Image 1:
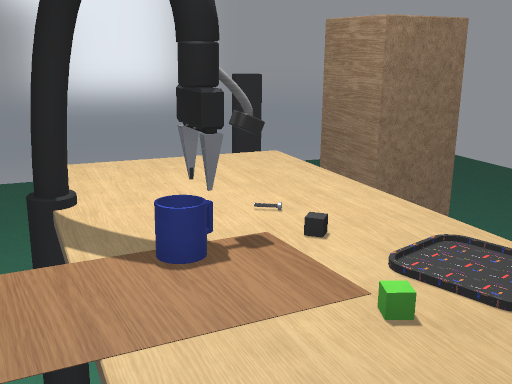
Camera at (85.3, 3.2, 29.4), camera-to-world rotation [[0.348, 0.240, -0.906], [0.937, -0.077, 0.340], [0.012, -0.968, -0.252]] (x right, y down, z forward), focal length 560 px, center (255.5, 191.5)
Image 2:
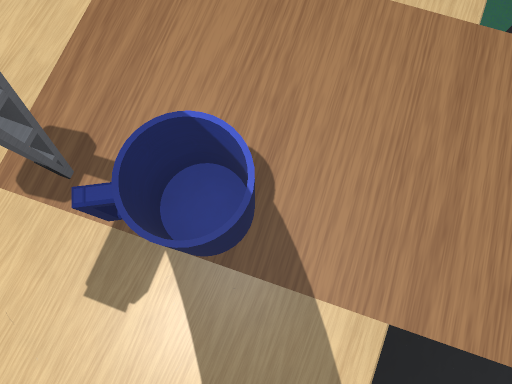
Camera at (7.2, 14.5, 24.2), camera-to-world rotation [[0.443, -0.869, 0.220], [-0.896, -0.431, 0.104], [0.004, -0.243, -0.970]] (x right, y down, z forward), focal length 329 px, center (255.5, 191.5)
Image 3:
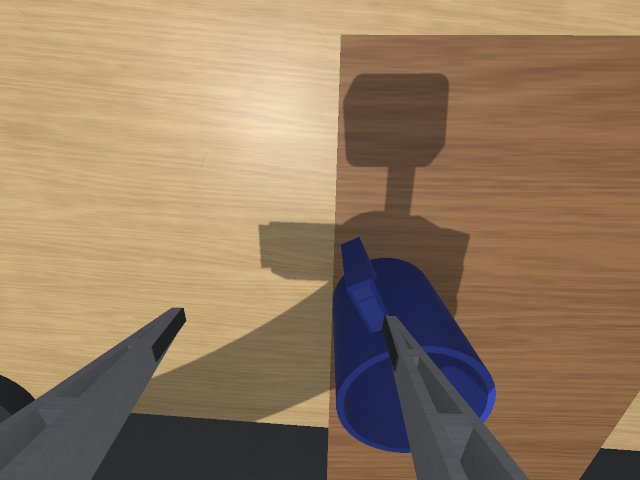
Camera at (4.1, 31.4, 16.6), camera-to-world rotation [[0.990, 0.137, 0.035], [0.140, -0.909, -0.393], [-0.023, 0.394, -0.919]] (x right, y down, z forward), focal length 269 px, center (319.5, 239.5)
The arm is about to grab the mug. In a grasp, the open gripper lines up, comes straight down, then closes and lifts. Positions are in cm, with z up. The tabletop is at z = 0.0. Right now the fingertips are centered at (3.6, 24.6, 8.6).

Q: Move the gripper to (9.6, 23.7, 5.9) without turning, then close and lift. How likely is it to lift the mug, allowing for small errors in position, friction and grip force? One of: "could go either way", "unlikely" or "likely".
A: likely

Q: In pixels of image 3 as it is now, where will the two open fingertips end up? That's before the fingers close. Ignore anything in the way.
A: (338, 309) and (490, 315)

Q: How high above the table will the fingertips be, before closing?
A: 5.9 cm
